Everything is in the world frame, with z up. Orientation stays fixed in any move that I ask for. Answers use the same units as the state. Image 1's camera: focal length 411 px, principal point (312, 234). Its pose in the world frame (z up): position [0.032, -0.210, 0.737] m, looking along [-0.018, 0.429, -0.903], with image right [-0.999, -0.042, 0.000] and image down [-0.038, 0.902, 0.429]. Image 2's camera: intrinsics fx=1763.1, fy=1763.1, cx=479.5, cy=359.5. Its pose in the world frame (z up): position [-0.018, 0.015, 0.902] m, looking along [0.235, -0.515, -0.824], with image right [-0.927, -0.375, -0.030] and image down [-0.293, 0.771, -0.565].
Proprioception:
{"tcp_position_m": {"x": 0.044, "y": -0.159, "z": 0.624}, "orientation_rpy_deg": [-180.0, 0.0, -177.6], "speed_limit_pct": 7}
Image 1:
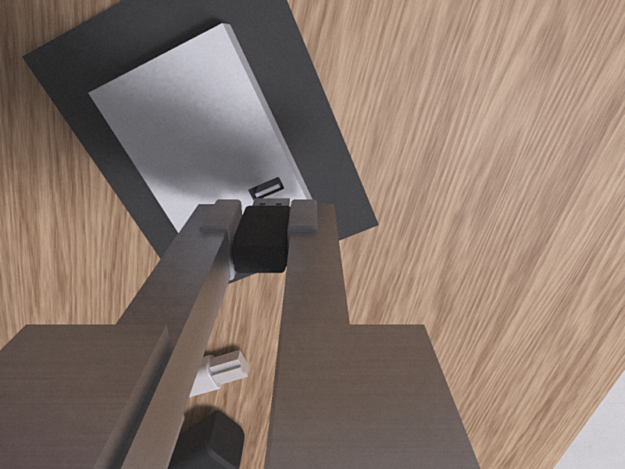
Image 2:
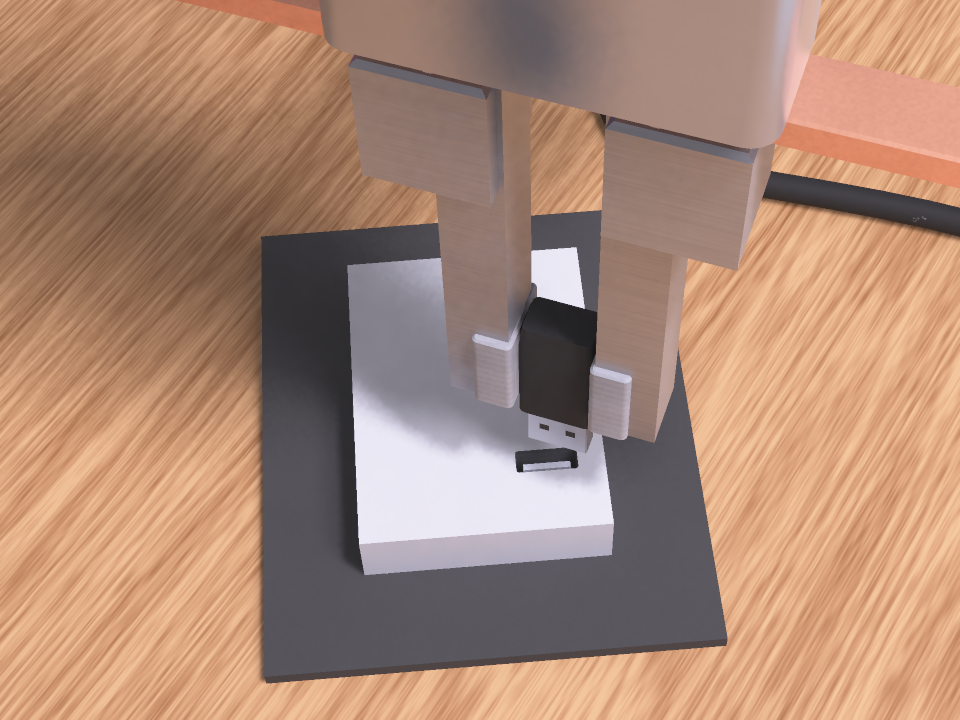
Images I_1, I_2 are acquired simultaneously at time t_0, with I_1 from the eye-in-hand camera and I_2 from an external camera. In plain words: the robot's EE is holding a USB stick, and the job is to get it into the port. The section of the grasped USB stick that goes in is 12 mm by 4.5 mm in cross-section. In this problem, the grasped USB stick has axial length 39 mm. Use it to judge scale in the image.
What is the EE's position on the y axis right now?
-0.159

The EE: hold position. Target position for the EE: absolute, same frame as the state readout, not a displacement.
{"x": 0.044, "y": -0.159, "z": 0.624}

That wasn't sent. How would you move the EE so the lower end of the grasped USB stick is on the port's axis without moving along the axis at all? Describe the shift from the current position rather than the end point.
{"x": 0.003, "y": -0.001, "z": 0.000}
